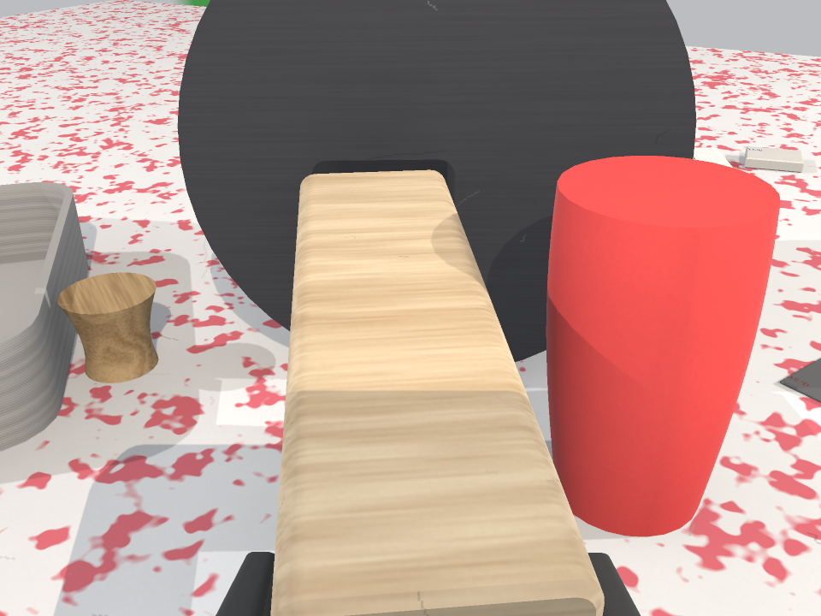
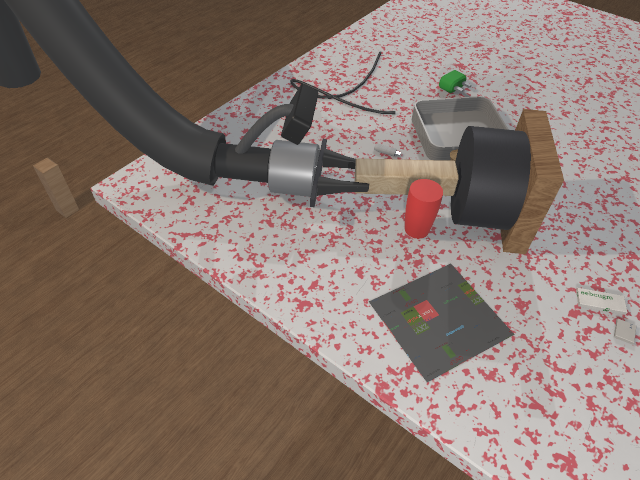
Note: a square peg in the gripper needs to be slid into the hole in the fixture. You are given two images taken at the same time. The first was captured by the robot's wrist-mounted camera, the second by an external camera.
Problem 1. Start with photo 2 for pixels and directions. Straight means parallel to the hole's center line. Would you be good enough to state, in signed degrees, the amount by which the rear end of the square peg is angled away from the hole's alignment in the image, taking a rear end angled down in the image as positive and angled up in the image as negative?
+5°
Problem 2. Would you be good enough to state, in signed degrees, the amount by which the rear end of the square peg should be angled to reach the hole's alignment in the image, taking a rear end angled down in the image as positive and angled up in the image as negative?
-5°
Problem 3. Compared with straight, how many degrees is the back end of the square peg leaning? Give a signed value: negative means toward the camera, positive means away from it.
-4°
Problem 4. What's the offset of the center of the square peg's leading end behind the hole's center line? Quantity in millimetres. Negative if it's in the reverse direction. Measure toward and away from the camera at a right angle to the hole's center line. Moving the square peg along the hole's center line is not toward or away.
2
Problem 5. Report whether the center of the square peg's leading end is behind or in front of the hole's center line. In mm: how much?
Behind, 2 mm
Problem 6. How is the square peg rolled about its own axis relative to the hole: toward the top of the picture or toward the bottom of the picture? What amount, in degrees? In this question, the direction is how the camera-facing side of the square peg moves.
0 deg
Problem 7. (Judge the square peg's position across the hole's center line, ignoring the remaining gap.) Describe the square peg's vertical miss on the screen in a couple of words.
Too far up
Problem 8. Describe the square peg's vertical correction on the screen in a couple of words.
Move it down
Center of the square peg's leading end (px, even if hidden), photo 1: [374, 237]
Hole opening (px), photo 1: [384, 227]
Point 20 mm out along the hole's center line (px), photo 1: [381, 261]
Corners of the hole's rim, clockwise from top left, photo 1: [310, 160], [455, 159], [453, 289], [319, 290]
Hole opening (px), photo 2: [457, 179]
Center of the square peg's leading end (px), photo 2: [454, 178]
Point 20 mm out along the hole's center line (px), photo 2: [441, 177]
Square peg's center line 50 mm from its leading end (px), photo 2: [415, 177]
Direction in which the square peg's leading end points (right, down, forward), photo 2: [1.00, 0.03, -0.01]
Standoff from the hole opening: 4 mm
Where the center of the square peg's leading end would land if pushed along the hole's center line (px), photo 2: [457, 178]
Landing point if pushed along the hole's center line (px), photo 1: [375, 231]
